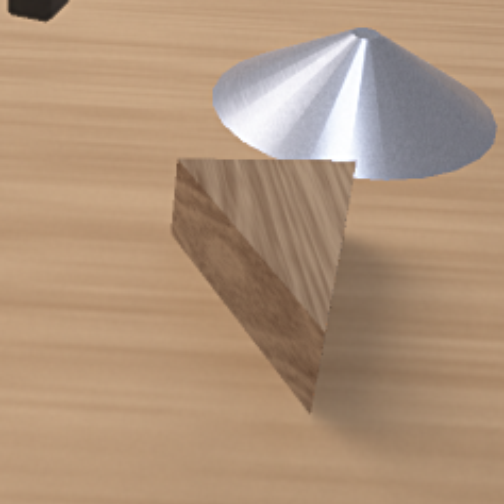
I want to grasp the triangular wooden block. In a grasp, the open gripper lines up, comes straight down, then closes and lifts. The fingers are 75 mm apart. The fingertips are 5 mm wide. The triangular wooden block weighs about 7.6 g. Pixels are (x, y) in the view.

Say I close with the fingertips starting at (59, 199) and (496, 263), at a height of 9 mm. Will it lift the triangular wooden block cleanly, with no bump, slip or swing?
Yes.
